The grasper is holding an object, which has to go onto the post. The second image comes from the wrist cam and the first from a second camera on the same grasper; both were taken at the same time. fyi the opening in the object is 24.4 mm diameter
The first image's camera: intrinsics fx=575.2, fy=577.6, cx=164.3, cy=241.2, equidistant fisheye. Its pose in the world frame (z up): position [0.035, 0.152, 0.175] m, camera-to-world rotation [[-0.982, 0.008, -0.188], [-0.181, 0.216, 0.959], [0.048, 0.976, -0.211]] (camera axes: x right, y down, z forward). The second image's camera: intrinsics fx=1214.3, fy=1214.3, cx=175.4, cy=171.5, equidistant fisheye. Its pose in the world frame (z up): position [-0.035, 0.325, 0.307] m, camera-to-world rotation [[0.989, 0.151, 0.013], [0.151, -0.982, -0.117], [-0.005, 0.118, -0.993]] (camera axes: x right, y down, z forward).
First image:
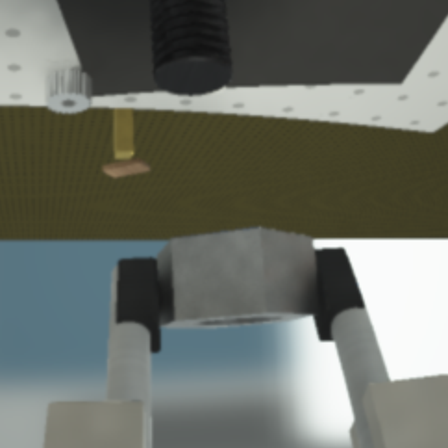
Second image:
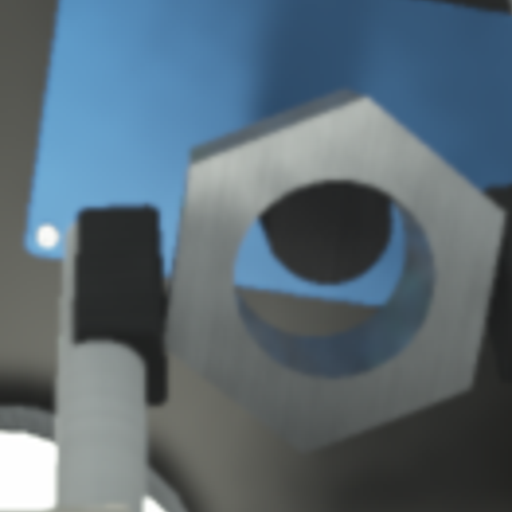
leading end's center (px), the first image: (232, 246)
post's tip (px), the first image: (193, 79)
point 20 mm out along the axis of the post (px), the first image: (198, 143)
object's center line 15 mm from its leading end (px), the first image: (236, 301)
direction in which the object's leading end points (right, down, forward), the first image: [-0.05, -0.98, 0.21]
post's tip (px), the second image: (330, 222)
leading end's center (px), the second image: (317, 249)
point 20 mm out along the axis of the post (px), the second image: (345, 242)
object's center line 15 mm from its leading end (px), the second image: (330, 271)
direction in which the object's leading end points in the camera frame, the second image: [0.01, -0.12, 0.99]
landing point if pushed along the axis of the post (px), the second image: (286, 199)
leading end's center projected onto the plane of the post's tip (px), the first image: (218, 85)

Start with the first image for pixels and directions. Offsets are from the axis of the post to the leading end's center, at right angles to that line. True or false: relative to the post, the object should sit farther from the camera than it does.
False

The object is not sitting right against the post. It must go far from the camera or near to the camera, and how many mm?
Near to the camera, by 5.1 mm.

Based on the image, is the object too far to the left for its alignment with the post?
No

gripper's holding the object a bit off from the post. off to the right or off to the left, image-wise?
to the right

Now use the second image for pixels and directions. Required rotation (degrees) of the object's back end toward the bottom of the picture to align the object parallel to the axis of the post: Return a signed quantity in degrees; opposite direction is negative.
0

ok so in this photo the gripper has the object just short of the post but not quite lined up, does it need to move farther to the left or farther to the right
farther to the right
